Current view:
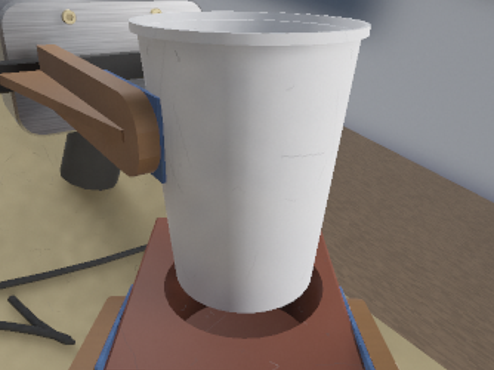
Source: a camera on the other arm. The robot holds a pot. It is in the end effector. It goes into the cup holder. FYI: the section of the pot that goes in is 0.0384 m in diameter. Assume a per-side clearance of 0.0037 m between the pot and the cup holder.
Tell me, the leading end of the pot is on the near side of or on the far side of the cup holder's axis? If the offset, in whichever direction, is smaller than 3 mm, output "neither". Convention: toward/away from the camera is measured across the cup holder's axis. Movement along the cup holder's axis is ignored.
neither

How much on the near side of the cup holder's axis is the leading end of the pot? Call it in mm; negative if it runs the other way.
0
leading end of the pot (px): (243, 266)
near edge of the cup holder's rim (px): (242, 338)
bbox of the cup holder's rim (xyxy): [164, 237, 322, 338]
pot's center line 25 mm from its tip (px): (245, 188)
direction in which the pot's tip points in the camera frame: [-0.02, 0.92, 0.40]
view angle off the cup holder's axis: 53°
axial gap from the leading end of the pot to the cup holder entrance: 5 mm
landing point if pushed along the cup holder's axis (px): (243, 279)
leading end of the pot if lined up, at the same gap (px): (243, 266)
